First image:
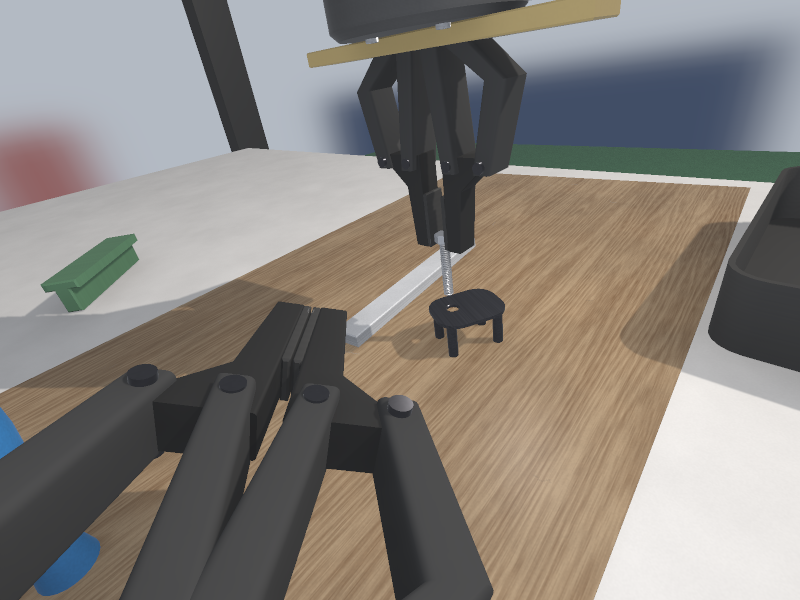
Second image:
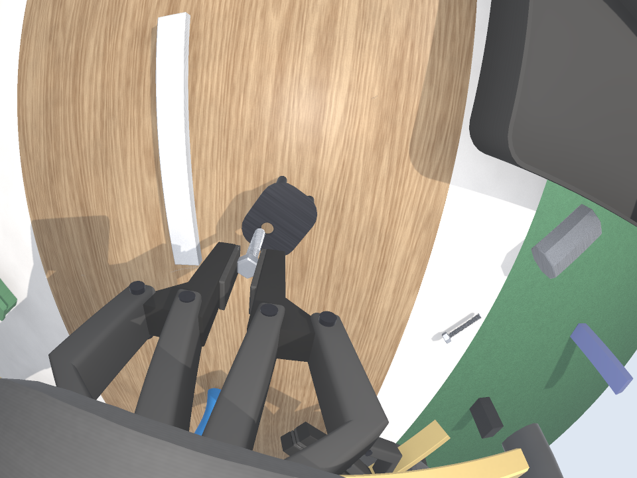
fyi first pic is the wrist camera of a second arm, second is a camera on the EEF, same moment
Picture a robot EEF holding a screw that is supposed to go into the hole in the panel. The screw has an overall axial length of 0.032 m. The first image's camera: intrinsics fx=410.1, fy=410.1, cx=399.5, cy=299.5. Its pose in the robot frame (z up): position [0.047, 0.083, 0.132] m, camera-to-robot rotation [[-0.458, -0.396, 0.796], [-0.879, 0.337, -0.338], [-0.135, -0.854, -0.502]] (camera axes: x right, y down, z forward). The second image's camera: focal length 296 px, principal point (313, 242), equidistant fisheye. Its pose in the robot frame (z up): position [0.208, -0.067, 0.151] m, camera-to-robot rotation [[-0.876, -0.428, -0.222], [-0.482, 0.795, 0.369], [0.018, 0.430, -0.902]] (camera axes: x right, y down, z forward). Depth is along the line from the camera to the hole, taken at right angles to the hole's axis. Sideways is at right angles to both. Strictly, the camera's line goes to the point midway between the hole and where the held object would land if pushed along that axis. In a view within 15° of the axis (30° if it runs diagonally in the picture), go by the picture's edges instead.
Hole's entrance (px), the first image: (452, 307)
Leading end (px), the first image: (448, 293)
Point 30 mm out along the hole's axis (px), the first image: (448, 253)
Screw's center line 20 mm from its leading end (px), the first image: (445, 257)
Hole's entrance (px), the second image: (267, 229)
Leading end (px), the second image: (260, 232)
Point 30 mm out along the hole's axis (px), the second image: (257, 259)
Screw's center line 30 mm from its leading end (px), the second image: (248, 265)
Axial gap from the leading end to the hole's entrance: 7.3 mm
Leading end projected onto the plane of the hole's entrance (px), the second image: (262, 226)
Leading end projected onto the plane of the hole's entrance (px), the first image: (449, 305)

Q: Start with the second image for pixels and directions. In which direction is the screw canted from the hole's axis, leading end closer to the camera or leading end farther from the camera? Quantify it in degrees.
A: 0.0 degrees

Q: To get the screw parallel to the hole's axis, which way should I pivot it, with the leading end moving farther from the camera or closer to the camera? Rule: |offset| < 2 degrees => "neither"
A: neither

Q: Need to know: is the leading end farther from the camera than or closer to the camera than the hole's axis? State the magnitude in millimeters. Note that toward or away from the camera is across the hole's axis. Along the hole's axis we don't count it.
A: Closer, 0.3 mm

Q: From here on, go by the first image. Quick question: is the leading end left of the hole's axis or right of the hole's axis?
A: Left

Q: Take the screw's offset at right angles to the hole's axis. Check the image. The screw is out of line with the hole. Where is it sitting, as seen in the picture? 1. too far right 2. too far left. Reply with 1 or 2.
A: 2
